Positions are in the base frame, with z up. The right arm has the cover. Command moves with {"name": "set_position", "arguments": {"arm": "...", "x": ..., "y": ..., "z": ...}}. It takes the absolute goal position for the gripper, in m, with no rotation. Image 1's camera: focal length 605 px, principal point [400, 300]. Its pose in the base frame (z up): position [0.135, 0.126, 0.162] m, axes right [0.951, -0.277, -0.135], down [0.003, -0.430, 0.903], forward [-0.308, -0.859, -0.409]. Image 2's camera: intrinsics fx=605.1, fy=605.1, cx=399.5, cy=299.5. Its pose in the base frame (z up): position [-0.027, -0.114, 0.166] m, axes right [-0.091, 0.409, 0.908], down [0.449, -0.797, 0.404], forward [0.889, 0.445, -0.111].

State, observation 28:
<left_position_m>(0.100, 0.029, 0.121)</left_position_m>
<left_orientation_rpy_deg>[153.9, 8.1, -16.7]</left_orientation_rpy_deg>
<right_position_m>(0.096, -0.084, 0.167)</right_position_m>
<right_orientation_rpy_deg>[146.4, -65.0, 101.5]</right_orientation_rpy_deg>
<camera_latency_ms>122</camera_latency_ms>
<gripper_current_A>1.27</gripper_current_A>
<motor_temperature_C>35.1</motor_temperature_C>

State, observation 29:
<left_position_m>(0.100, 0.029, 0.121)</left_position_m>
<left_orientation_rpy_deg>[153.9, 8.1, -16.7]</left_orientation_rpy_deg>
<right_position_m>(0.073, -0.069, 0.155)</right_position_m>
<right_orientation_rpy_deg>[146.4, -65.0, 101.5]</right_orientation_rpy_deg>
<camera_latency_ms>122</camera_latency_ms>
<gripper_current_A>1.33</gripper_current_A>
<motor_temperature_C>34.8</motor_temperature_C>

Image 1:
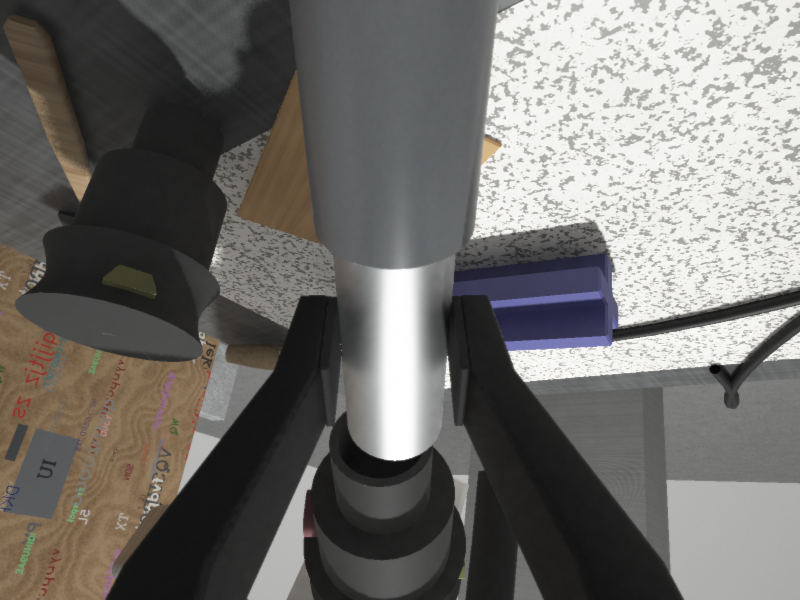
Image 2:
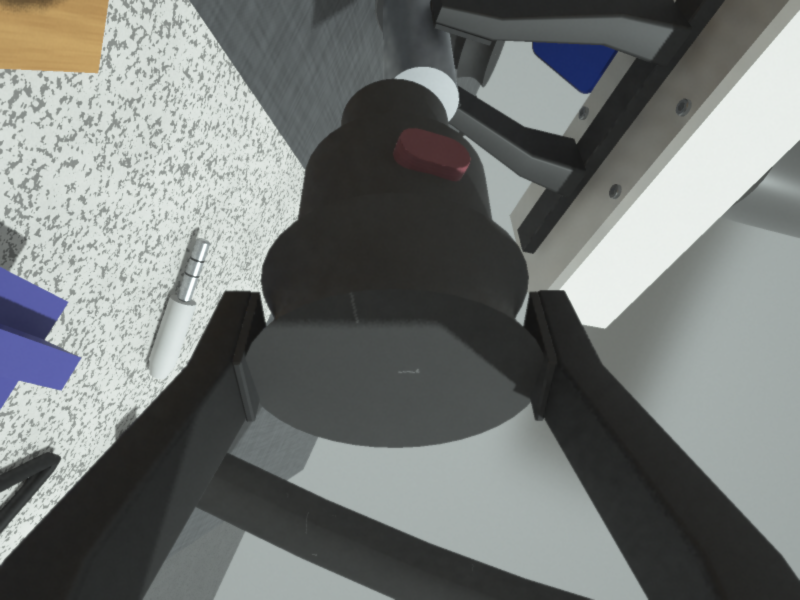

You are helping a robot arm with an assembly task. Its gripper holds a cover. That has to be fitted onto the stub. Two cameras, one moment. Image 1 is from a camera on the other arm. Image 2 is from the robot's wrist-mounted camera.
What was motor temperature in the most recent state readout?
34.8 C
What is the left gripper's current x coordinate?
0.100
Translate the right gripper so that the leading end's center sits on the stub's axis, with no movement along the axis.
{"name": "set_position", "arguments": {"arm": "right", "x": 0.078, "y": -0.067, "z": 0.163}}
